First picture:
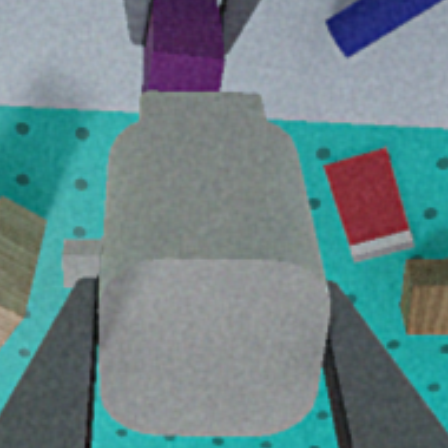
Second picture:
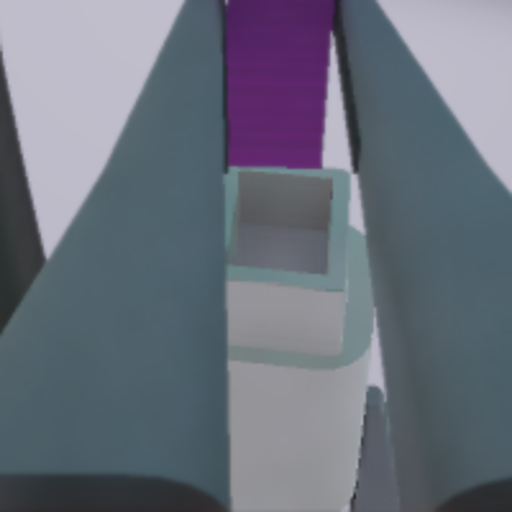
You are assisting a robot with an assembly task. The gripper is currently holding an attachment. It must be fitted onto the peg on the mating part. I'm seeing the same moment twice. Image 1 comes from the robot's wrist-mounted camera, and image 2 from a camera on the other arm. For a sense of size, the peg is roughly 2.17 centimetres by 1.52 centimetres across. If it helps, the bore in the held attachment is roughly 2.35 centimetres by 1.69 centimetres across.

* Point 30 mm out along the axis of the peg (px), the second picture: [265, 257]
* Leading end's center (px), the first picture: [197, 159]
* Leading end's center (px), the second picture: [281, 219]

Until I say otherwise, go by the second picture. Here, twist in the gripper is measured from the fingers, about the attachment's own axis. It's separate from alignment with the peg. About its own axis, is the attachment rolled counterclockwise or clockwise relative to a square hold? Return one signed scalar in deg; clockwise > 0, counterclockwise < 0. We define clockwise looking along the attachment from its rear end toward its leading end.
0
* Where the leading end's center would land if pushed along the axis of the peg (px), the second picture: [287, 121]

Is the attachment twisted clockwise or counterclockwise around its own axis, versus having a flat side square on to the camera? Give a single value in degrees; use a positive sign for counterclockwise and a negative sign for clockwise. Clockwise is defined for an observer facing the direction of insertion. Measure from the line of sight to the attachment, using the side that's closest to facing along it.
2

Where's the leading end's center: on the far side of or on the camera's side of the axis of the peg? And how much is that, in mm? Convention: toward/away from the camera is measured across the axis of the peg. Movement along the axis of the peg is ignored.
1 mm to the far side
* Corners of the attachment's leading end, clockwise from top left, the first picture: [139, 90], [263, 92], [251, 222], [137, 220]
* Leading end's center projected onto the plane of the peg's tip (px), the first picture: [193, 106]
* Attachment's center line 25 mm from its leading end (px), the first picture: [202, 234]
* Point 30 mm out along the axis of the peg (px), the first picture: [186, 179]
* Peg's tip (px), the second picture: [271, 123]
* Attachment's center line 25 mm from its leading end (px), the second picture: [276, 320]
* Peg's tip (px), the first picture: [182, 102]
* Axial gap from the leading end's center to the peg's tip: 21 mm

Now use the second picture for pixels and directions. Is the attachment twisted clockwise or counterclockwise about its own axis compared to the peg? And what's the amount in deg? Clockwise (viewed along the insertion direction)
6° counterclockwise
